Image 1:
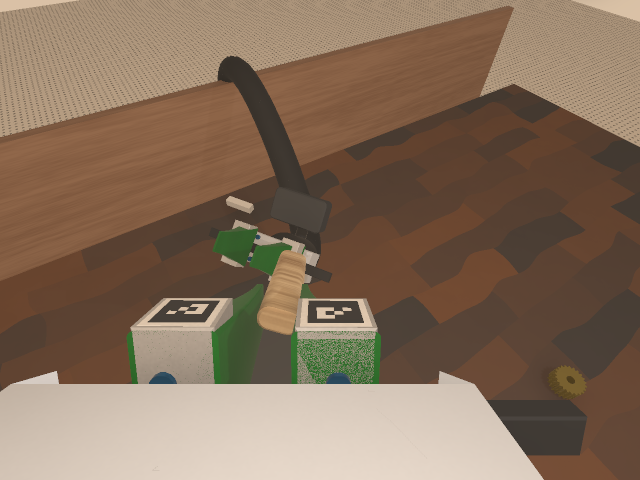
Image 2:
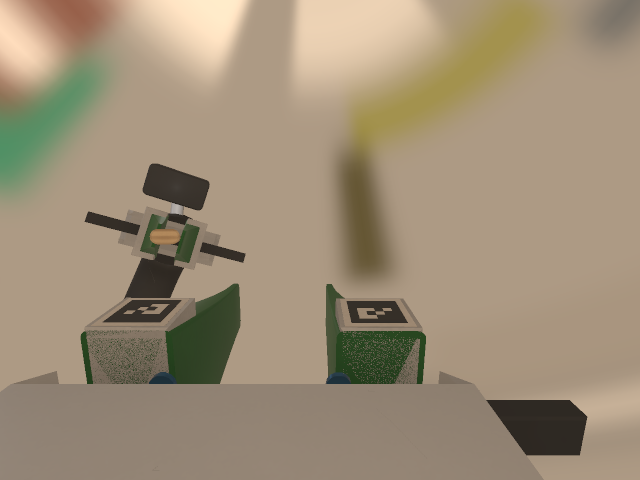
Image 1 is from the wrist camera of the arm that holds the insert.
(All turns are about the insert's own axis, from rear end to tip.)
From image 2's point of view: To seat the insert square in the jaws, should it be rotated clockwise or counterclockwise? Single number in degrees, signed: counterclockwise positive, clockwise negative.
-17
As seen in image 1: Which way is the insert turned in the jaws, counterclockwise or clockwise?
clockwise
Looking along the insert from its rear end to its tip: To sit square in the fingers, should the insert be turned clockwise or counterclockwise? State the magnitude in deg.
17 degrees counterclockwise
